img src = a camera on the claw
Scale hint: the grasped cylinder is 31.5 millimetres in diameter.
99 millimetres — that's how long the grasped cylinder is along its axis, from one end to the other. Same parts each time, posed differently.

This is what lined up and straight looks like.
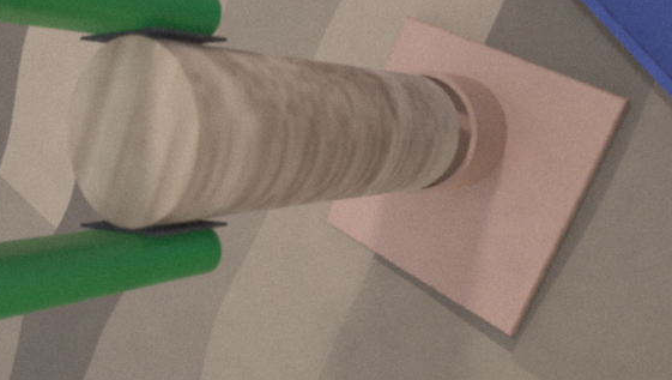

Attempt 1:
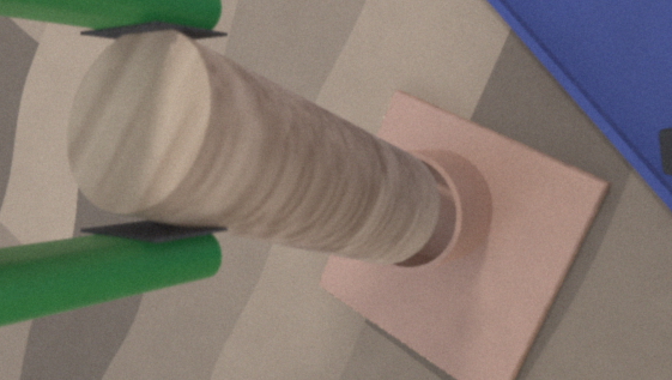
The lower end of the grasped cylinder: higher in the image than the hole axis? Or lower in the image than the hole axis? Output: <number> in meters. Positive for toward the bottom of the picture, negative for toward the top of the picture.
-0.0025
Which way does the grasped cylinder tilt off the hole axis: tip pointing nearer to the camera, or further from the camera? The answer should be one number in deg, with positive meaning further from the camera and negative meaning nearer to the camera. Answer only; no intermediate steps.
6
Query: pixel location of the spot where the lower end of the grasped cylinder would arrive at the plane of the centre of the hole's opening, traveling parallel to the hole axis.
(404, 202)

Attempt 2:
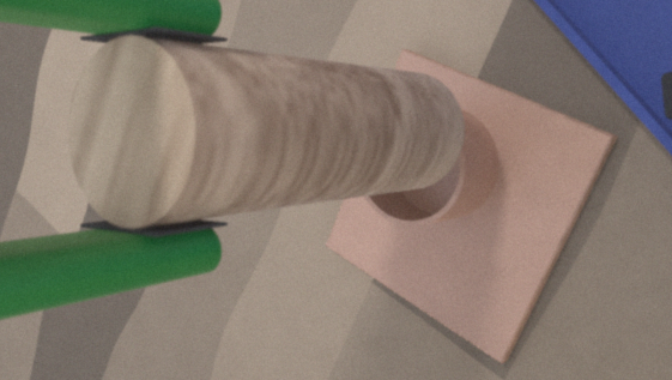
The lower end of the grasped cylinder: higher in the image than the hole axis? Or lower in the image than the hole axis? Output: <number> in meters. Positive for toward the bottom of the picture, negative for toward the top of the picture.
-0.0096
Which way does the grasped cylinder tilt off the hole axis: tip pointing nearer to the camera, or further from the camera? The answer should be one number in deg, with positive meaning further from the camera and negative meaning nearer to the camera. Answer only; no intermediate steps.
1
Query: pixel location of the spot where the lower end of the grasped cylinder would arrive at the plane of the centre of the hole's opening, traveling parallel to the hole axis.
(428, 130)
